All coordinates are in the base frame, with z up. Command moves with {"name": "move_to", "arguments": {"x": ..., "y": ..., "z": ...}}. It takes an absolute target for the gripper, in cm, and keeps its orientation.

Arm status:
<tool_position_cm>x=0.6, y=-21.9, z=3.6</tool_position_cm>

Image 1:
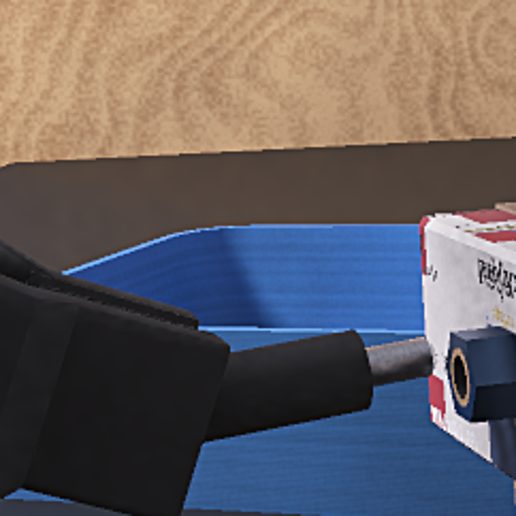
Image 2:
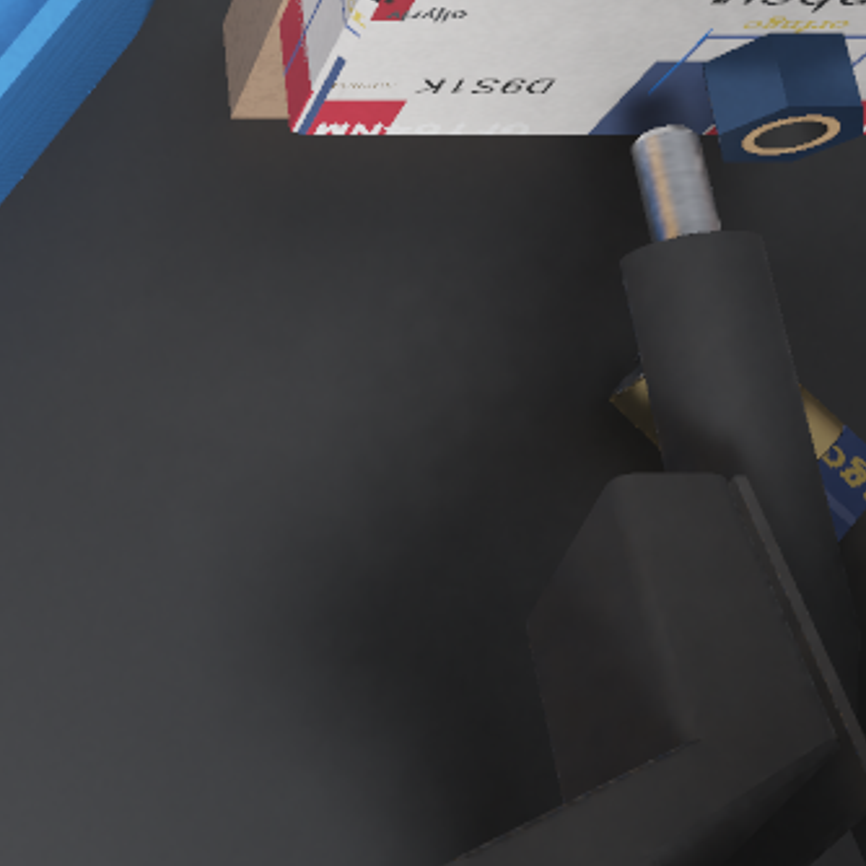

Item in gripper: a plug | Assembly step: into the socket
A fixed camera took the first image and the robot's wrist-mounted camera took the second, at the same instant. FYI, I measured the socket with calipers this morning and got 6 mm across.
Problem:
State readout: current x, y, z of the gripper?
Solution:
x=0.6, y=-21.9, z=3.6
